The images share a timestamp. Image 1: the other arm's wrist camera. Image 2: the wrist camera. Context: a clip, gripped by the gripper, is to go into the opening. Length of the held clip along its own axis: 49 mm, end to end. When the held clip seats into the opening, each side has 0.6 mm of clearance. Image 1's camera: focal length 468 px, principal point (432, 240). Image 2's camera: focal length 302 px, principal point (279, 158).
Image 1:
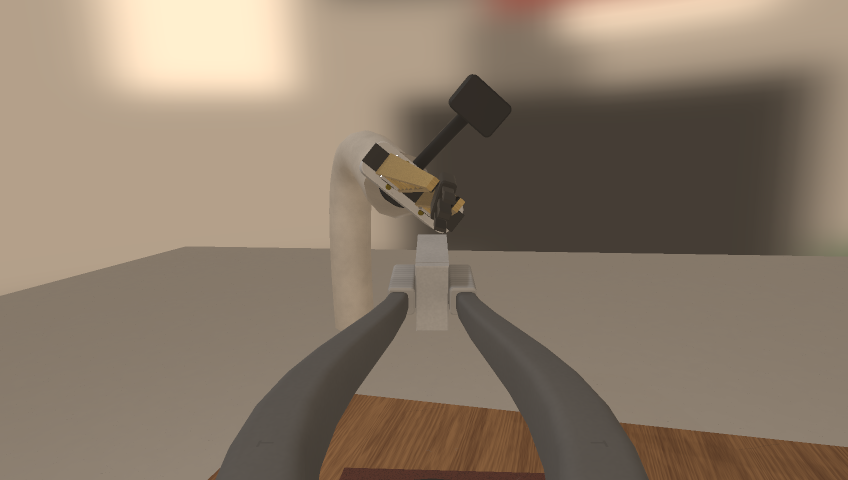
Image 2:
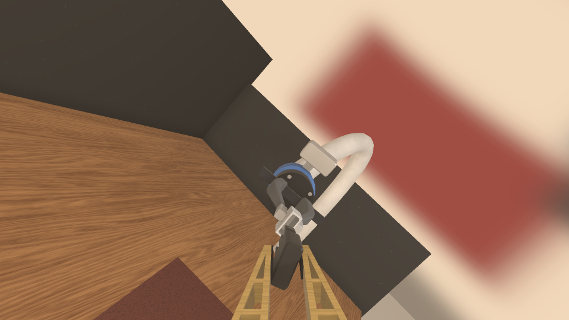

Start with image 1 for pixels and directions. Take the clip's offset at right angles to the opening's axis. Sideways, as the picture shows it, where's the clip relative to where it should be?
Too far right
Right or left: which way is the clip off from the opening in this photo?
It's off to the right.
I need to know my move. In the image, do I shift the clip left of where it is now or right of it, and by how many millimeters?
Left of it, 6.2 mm
